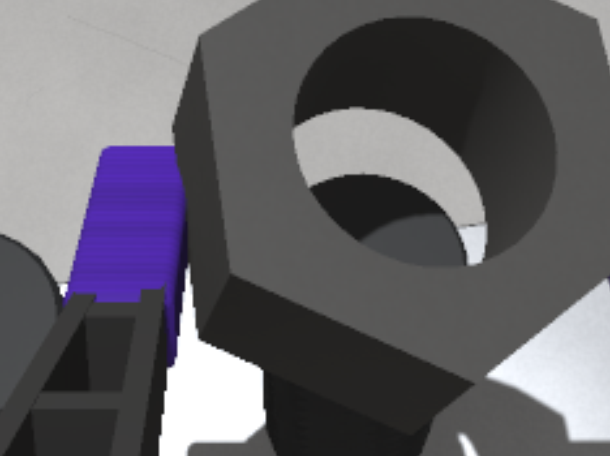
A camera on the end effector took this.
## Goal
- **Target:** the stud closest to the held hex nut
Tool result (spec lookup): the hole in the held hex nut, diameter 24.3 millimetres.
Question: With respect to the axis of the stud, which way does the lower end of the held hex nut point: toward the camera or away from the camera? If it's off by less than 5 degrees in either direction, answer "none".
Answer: none
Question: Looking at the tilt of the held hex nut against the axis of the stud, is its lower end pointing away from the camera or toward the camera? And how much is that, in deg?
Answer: 2 degrees away
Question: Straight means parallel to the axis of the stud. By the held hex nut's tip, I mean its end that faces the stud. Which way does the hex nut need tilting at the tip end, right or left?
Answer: Right
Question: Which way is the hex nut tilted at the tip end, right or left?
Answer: Left
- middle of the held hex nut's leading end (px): (371, 217)
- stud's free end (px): (364, 266)
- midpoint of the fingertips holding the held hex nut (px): (388, 178)
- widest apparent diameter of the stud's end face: 199 px
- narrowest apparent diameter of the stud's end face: 184 px
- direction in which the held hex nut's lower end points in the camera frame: [-0.19, 0.43, 0.88]
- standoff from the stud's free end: 12.9 mm
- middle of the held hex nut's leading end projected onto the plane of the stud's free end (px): (365, 265)
